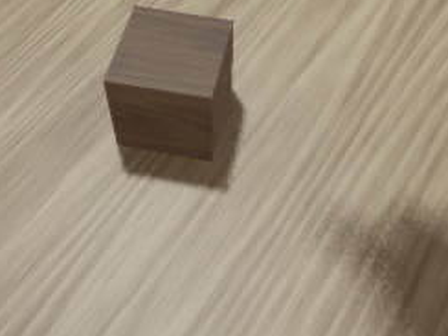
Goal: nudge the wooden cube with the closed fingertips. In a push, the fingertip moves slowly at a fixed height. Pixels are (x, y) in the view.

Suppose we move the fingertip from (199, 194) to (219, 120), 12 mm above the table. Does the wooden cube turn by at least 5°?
Yes.
